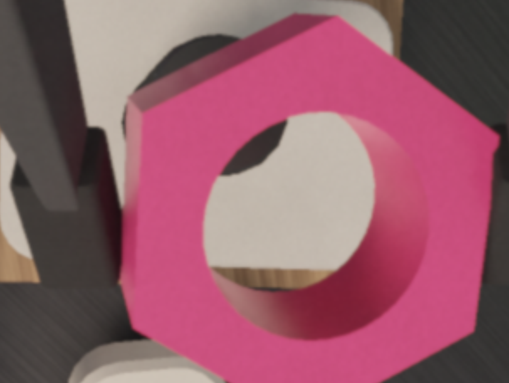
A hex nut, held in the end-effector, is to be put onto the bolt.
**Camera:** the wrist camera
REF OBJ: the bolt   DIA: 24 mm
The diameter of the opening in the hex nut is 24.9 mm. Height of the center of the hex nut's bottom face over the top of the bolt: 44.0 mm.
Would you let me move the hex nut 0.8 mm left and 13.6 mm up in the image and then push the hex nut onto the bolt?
No. Swing the hex nut's rear end 9 degrees up in the image, pivoting on its leading end. Then make that move, and push it straight on.
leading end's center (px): [279, 196]
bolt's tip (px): [220, 105]
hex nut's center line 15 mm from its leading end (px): [307, 220]
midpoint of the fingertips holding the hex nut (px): [299, 255]
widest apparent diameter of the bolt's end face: 135 px
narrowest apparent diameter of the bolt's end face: 130 px
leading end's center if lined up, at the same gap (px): [272, 85]
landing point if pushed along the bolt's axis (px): [226, 188]
